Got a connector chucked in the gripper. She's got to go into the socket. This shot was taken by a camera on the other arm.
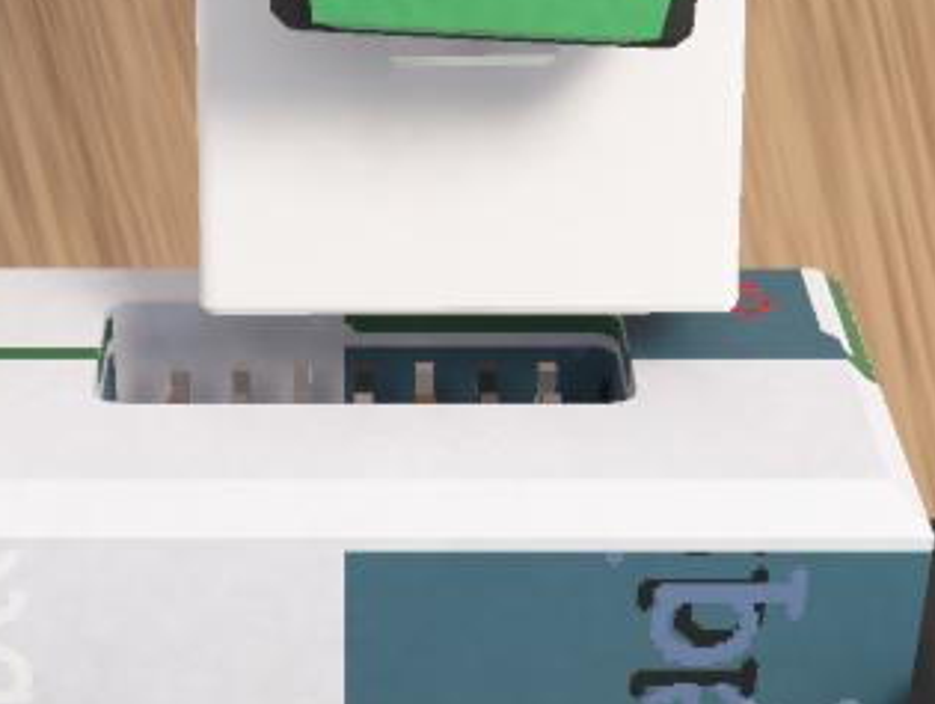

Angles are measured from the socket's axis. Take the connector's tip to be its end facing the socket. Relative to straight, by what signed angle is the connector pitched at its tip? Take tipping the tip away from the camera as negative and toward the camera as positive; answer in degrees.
+21.5°
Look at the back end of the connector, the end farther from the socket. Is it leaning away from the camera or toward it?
Away
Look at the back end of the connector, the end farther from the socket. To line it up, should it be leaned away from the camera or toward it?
Toward it
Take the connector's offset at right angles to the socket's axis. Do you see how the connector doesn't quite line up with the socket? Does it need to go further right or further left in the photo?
It needs to go further left.
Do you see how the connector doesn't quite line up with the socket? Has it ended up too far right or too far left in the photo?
It's ended up too far right.
